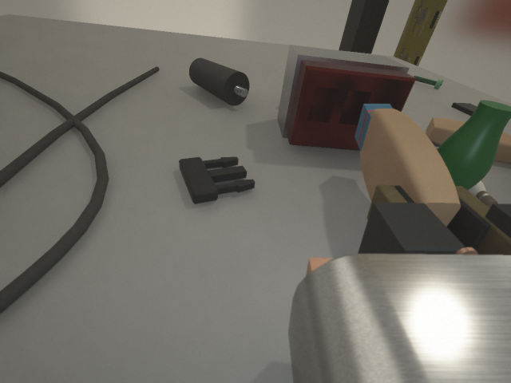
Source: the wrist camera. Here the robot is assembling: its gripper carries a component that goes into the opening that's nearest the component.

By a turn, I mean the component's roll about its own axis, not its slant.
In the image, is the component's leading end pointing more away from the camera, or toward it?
away
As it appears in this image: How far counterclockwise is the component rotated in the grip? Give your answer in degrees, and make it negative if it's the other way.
2.1
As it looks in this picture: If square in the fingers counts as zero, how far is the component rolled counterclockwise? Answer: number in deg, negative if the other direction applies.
2.1
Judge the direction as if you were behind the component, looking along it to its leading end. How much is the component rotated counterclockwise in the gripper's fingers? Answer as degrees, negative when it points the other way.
2.1
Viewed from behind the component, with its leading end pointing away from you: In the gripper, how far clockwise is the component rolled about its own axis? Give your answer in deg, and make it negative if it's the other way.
-2.1
